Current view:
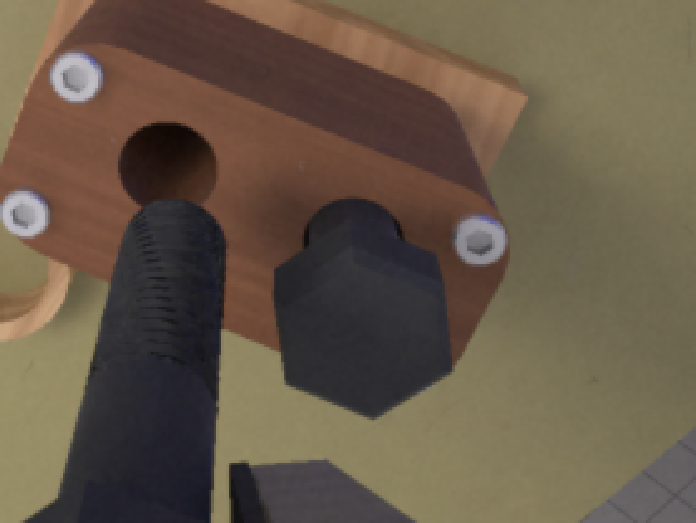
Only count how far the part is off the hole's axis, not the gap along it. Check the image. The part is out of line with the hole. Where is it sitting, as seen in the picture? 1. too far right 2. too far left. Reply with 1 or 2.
1
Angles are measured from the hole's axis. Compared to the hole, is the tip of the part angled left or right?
Left.
